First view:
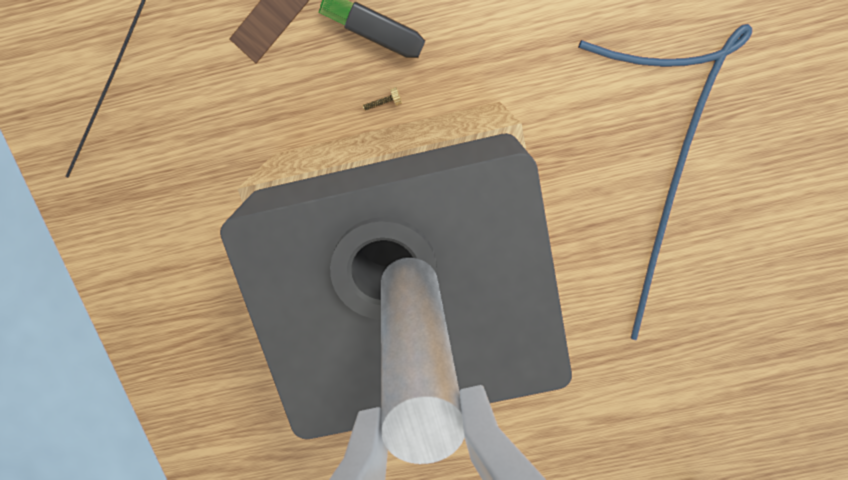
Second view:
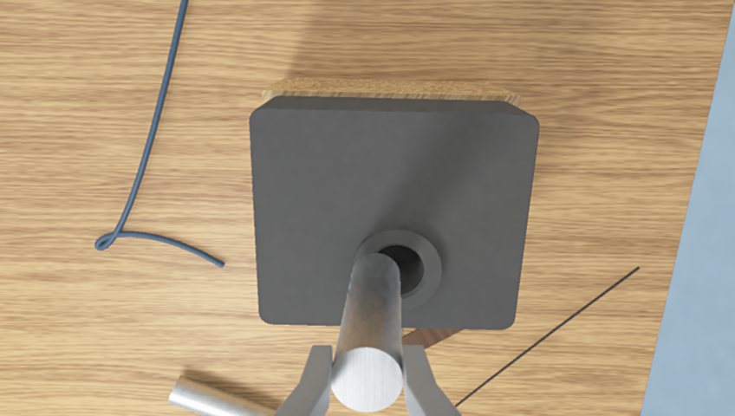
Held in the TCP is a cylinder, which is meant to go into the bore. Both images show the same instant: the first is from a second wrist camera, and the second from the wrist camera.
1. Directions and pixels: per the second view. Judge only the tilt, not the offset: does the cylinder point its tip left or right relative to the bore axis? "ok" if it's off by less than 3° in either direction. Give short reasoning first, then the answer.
Tip at (375, 275)
50 mm back along its center line: (371, 329)
If it were straight, that would be at (376, 338)
The difference has a component of 5.2 px left
At about 2.82 px/mm, that's 5.2 / 2.82 = 1.8 mm
Its back end leans asin(1.8 / 50) = 2° that way, so its tip points right
Final answer: ok
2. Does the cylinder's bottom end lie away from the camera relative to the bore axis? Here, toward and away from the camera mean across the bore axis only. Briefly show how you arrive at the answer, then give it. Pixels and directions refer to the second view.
The second view: tip at (375, 275), bore at (396, 271)
The first view: tip at (409, 283), bore at (383, 272)
Let g be the gap along the axis, d the offset away from the second view's camera, and s the offset to the right in the second view
s ≈ -9.6 mm
In the second view it looks 0.9 mm out along the axis: 0.44 g + 0.9 d + 0.04 s = 0.9
In the first view it looks 3.0 mm out along the axis: 0.4 g - 0.82 d + 0.4 s = 3.0
Solving: g = 10.0 mm, d = -3.5 mm
Final answer: no
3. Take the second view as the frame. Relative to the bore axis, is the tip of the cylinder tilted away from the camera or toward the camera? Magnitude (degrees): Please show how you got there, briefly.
Tip at (375, 275)
50 mm back along its center line: (371, 329)
If it were straight, that would be at (376, 338)
The difference has a component of 8.8 px toward the camera
At about 2.46 px/mm, that's 8.8 / 2.46 = 3.6 mm
Its back end leans asin(3.6 / 50) = 4° that way, so its tip points away from the camera
Final answer: 4° away
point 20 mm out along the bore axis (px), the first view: (380, 294)
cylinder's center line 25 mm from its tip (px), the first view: (412, 317)
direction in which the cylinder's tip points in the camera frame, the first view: [-0.07, -0.40, 0.92]
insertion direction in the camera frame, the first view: [-0.01, -0.34, 0.94]
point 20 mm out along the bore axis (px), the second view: (398, 292)
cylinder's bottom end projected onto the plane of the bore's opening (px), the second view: (375, 266)
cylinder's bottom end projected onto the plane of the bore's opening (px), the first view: (409, 273)
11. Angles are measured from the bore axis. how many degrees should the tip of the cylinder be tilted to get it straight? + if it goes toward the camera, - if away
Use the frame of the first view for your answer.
-3°
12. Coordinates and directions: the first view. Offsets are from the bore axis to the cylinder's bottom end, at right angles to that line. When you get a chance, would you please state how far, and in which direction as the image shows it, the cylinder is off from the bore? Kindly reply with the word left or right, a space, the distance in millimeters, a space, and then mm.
right 10.2 mm
